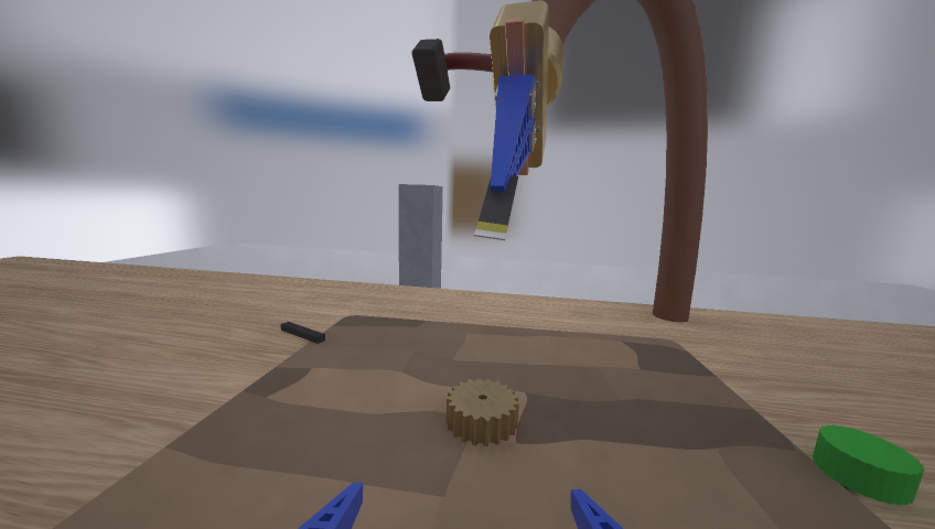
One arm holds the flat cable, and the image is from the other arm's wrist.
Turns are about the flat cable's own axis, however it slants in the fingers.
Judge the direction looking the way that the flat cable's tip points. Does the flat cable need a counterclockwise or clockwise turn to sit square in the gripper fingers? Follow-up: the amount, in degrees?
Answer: 7° clockwise
